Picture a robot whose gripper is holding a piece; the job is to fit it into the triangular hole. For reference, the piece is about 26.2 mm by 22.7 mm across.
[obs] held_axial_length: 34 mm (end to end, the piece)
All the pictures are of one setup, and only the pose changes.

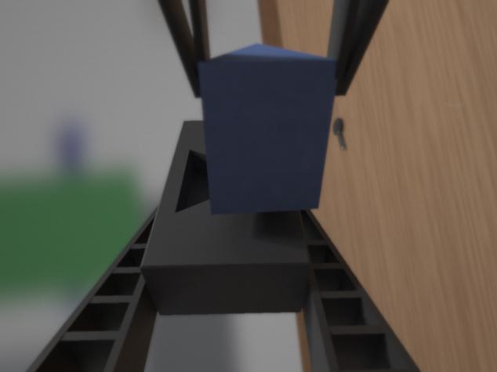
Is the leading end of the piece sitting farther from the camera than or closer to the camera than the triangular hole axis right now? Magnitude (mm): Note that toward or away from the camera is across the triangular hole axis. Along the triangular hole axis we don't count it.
closer, 12.1 mm

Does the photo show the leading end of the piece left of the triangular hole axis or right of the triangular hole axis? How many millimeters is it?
right, 13.7 mm

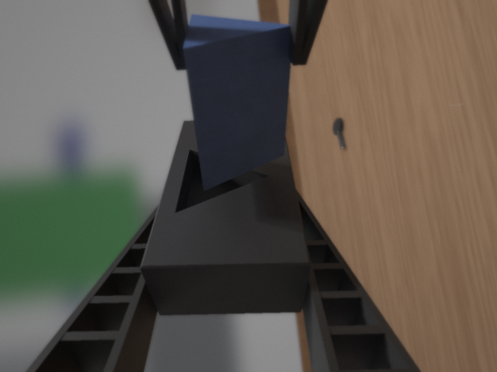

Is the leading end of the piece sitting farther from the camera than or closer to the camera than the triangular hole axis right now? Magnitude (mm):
0.0 mm

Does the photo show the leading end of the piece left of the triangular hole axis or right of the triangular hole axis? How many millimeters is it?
right, 6.3 mm

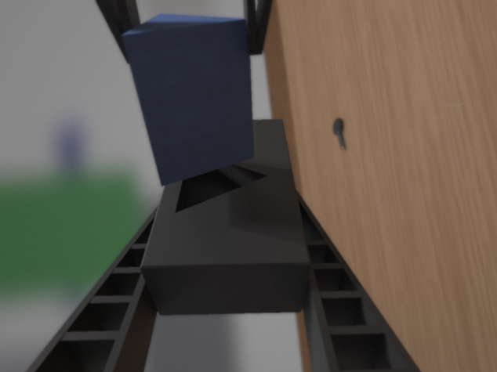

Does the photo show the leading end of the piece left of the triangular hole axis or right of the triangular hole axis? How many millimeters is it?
left, 2.5 mm

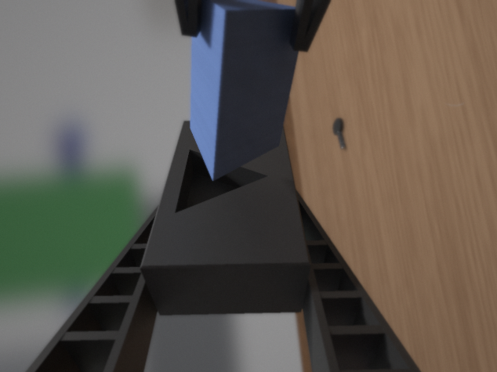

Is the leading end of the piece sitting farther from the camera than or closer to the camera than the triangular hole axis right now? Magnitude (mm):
closer, 3.0 mm

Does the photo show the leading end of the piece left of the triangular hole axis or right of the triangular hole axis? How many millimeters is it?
right, 5.3 mm

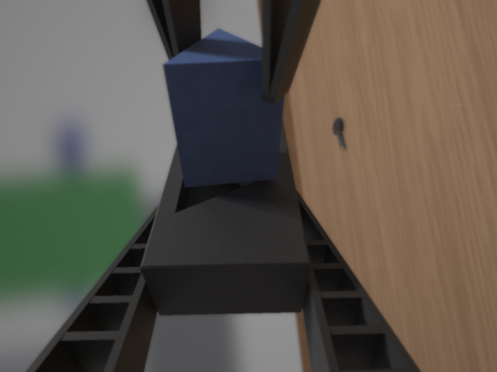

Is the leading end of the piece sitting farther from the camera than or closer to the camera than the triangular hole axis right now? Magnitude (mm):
farther, 2.7 mm

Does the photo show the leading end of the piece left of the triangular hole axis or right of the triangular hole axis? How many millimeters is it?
right, 5.4 mm
